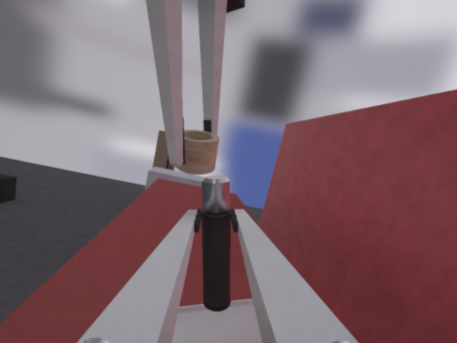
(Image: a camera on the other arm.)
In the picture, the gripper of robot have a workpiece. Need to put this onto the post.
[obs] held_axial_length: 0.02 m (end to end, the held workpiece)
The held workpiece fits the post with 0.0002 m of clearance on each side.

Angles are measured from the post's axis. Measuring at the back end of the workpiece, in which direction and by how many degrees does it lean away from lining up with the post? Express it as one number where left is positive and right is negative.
-7°
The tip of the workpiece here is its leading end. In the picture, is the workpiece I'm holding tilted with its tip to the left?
Yes
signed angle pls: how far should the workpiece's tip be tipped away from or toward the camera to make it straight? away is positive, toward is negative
-16°
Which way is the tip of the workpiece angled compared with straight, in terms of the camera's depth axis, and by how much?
Away from the camera, 16°
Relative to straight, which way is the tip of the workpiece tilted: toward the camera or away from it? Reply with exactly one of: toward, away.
away
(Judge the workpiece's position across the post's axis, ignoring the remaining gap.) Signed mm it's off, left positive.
13.1 mm
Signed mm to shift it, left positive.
-13.1 mm
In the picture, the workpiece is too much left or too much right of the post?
Too much left
